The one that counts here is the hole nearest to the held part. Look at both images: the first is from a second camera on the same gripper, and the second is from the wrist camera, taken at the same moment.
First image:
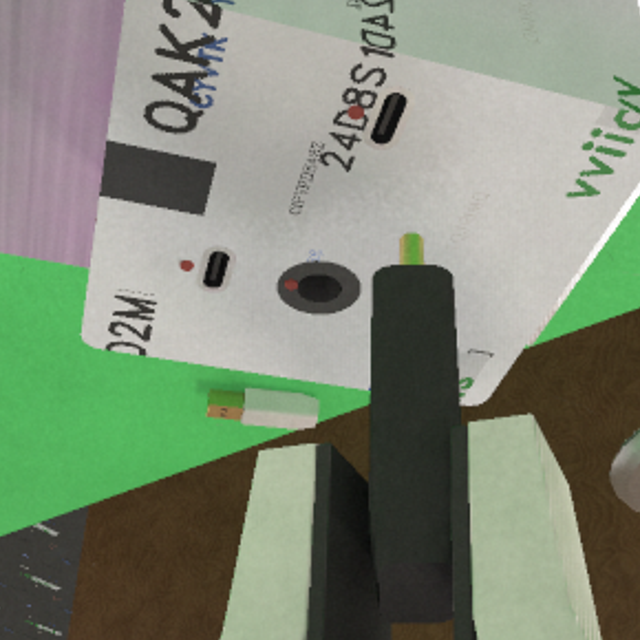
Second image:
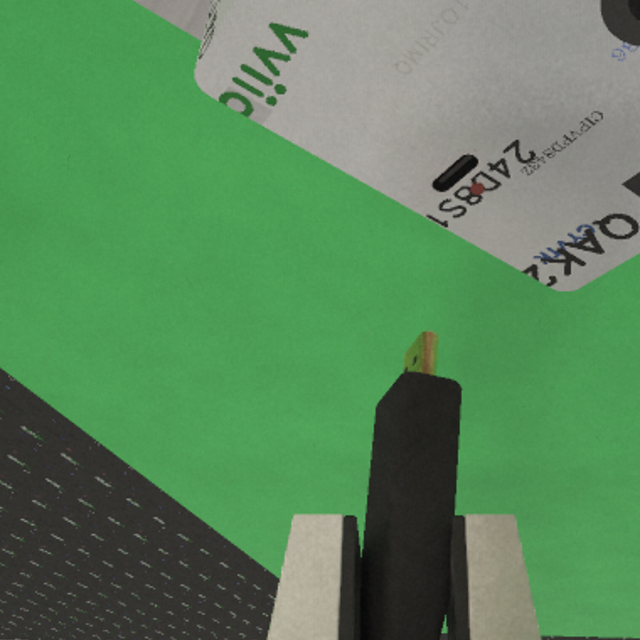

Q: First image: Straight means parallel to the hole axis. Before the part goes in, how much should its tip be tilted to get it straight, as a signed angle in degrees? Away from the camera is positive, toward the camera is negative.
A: -4.6°
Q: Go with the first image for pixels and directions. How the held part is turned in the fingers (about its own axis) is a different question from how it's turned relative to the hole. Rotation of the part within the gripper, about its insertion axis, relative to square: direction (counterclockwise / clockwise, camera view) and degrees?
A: clockwise, 18.0°
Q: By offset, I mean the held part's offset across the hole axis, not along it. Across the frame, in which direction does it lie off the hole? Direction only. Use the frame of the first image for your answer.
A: right
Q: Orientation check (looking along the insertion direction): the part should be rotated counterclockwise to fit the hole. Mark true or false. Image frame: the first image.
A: False
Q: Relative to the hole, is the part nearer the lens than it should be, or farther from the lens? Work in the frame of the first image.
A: Nearer
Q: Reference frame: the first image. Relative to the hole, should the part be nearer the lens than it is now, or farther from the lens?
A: Farther
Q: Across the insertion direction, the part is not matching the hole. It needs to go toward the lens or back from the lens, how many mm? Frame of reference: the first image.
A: Back from the lens, 3.7 mm.
